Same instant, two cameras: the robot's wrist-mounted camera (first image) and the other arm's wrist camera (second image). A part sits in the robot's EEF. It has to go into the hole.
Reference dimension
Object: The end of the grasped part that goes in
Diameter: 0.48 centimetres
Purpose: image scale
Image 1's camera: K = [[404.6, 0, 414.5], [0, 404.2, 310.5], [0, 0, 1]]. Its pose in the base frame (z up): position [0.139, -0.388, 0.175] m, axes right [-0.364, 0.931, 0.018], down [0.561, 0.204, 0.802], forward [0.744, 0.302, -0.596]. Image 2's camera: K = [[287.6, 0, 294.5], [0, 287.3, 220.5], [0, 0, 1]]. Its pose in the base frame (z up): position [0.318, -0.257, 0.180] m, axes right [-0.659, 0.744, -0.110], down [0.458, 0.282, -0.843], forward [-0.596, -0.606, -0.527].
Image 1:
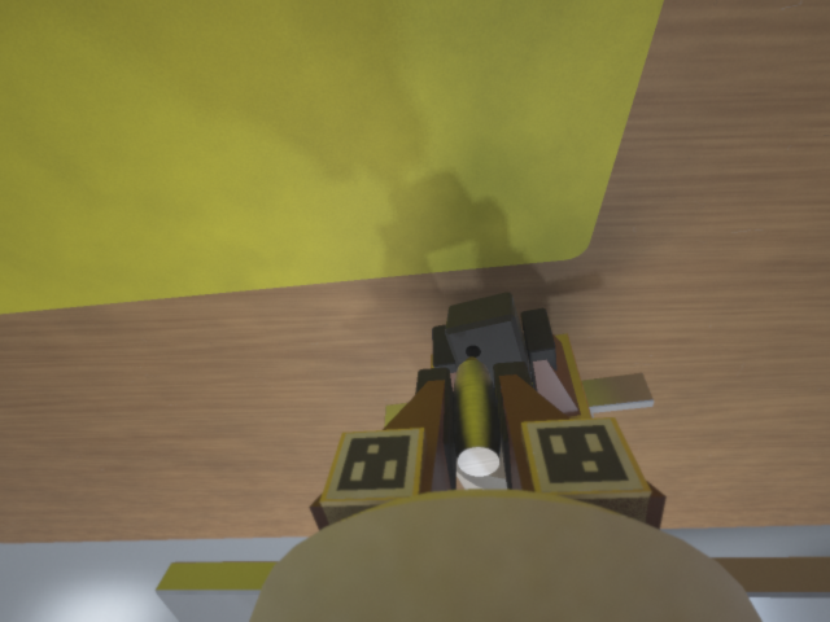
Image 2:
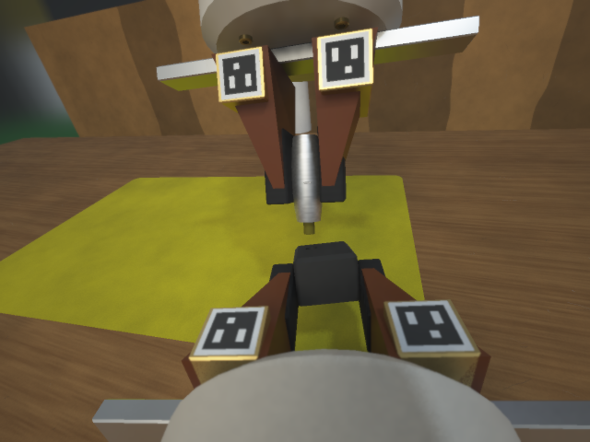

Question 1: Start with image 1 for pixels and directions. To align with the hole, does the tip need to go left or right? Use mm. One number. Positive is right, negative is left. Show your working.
Tip at [471, 362], hole at [473, 351]
Gap along the axis ≈ 6.4 mm
Pushed straight in, it lands at [472, 351]
Its miss has a component of 0.8 px left
Scale that way ≈ 2.91 px/mm
Offset = 0.8 / 2.91 = 0.3 mm
=> 0.3
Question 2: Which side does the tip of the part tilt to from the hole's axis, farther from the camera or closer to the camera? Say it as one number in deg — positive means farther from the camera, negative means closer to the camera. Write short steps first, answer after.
If it were straight, the part would be seen about 36° from end-on
It's seen about 36° from end-on
Its back end leans 36 - 36 = 0°
=> 0
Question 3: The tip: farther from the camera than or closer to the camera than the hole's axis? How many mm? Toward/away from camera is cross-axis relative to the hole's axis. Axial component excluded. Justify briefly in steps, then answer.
Image 1: tip at [471, 362], hole at [473, 351]
Image 2: tip at [309, 233], hole at [311, 248]
Let g be the gap along the axis, d the offset away from image 1's camera, and s the offset to the right in image 1
s ≈ -0.3 mm
In image 1 it looks 3.7 mm out along the axis: 0.57 g + 0.82 d = 3.7
In image 2 it looks 6.3 mm out along the axis: 0.98 g - 0.19 d - 0.06 s = 6.3
Solving: g = 6.4 mm, d = 0.0 mm
=> 0.0 mm
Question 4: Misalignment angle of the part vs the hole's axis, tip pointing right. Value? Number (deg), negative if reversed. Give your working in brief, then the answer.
Tip at [471, 362]
30 mm back along its center line: [476, 428]
If it were straight, that would be at [468, 428]
The difference has a component of 7.7 px right
At about 3.77 px/mm, that's 7.7 / 3.77 = 2.0 mm
Its back end leans asin(2.0 / 30) = 4° that way, so its tip points left
=> -4
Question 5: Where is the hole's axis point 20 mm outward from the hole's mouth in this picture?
[471, 388]
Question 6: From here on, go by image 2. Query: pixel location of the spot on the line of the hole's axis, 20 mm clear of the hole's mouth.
[306, 202]
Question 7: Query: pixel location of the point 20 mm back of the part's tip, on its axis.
[307, 187]
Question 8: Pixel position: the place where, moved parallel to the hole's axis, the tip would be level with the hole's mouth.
[311, 248]
